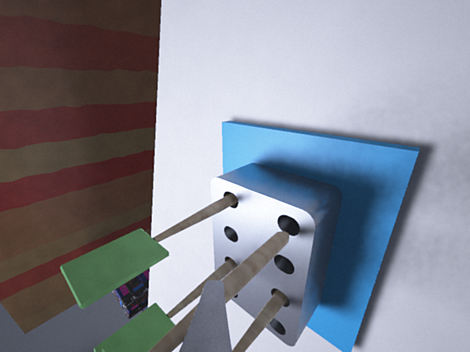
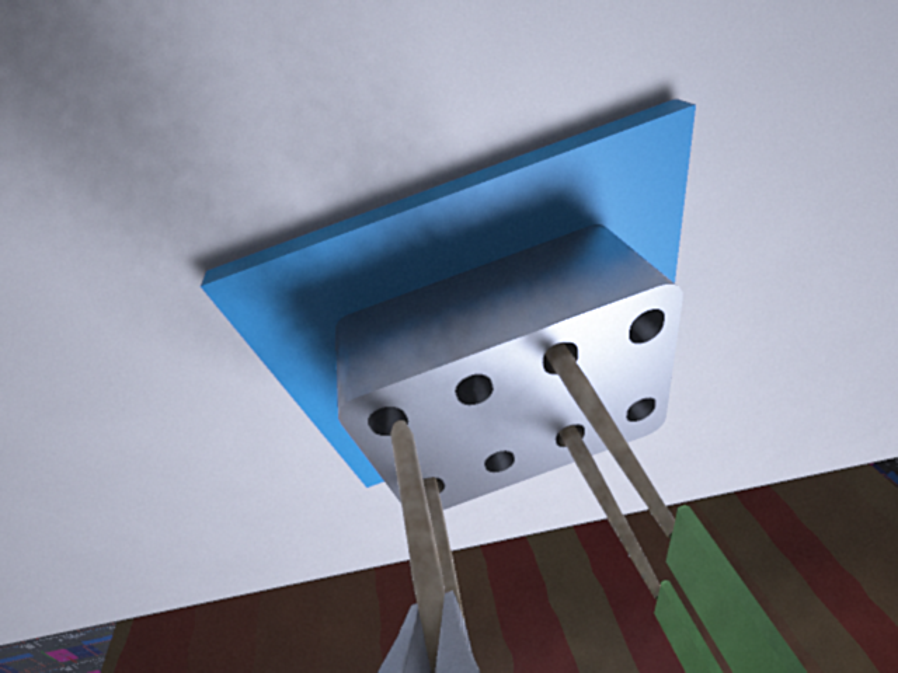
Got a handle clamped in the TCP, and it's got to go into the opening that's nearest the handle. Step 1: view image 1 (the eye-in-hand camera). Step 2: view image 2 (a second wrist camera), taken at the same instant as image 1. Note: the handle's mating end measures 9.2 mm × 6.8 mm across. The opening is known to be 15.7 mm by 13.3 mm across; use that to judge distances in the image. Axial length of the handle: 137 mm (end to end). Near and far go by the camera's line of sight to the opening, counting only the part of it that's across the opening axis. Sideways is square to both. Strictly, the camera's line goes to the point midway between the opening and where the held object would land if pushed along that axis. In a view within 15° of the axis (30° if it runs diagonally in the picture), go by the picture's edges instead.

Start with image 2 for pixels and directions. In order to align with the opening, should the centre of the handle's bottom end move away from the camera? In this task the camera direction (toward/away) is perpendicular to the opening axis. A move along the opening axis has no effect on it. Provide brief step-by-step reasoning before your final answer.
Image 2: leading end at (400, 425), opening at (388, 421)
Image 1: leading end at (285, 234), opening at (288, 225)
Let g be the gap along the axis, d the offset away from image 2's camera, and s the offset to the right in image 2
s ≈ 3.8 mm
In image 2 it looks 2.1 mm out along the axis: 0.77 g + 0.64 d - 0.01 s = 2.1
In image 1 it looks 3.0 mm across the axis (down is positive): -0.95 d + 0.31 s = 3.0
Solving: g = 4.4 mm, d = -1.9 mm
=> yes
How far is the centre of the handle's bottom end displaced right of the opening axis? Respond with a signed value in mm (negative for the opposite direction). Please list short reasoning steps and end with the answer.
Leading end at (400, 425), opening at (388, 421)
Gap along the axis ≈ 4.3 mm
Pushed straight in, it lands at (398, 416)
Its miss has a component of 11.2 px right
Scale that way ≈ 2.96 px/mm
Offset = 11.2 / 2.96 = 3.8 mm
=> 3.8
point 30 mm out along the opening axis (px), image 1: (259, 250)
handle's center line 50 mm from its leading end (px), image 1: (228, 287)
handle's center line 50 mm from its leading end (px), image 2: (429, 584)
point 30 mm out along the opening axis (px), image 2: (400, 501)
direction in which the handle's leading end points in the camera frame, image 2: [-0.23, -0.62, 0.75]
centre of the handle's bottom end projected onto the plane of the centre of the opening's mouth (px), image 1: (288, 231)
